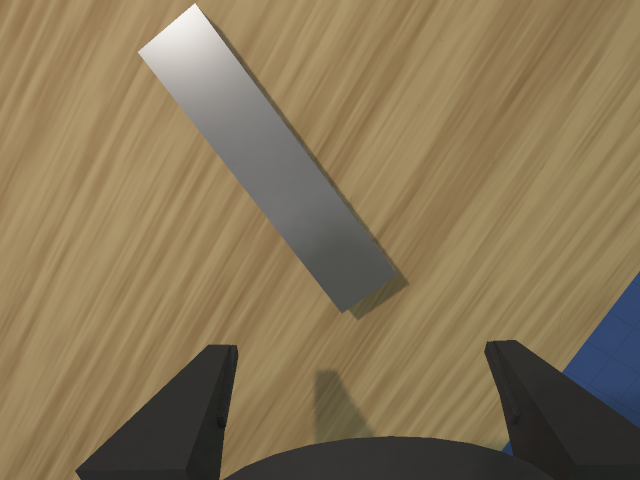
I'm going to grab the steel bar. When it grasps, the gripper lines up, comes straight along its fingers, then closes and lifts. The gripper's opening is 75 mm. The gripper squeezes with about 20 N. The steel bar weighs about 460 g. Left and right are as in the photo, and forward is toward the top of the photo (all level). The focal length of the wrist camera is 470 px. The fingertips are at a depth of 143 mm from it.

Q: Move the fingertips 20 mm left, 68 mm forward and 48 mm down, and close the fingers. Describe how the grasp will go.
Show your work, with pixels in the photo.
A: Open fingertips: (201, 124) and (401, 120)
Their height above the table: 21 mm
Way in: clear.
Between the pads: nothing. They close 4 mm short of it.
Answer: The fingers miss it, and close on air.

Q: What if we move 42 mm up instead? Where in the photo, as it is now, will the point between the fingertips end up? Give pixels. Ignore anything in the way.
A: (375, 428)

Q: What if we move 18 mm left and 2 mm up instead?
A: (302, 349)

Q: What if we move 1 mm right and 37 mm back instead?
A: (361, 457)

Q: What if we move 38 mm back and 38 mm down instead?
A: (352, 396)

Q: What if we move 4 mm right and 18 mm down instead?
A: (369, 325)
